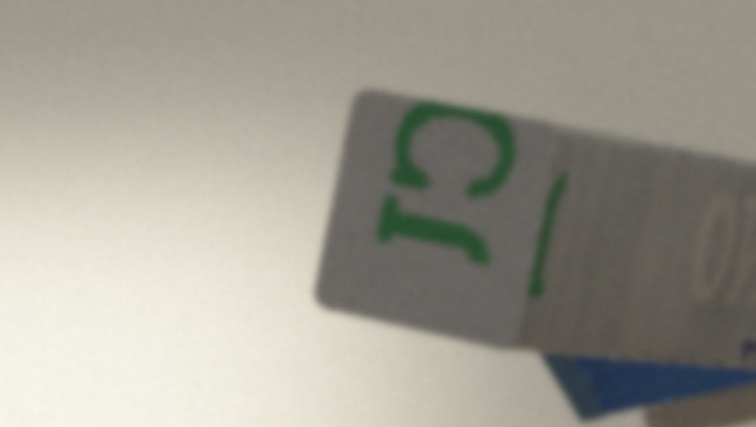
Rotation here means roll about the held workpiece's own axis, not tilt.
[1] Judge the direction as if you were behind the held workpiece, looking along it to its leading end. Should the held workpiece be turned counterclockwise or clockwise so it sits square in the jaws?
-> Clockwise

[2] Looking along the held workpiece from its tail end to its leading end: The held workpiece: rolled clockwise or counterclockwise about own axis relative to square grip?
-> Counterclockwise

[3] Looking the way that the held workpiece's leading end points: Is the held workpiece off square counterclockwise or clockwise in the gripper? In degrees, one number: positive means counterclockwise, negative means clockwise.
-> +25

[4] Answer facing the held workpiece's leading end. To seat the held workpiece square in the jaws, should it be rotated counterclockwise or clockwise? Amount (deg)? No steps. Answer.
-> 25° counterclockwise
